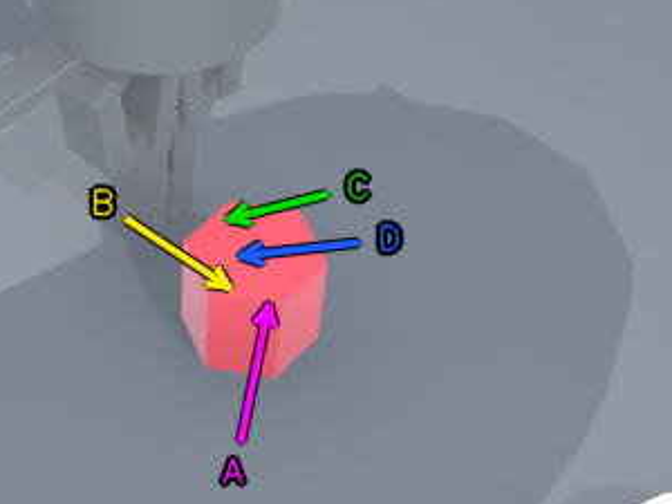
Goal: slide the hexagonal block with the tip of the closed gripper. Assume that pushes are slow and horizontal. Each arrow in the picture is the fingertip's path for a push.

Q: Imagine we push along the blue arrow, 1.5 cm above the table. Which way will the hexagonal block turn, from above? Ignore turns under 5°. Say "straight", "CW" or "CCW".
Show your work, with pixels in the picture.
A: The push goes from (357, 242) to (241, 255).
In the picture, it goes mostly left.
The center of mass is at (252, 289).
The push's line passes above the center of mass.
Pushing left, above the center of mass, turns it counterclockwise.
Answer: CCW
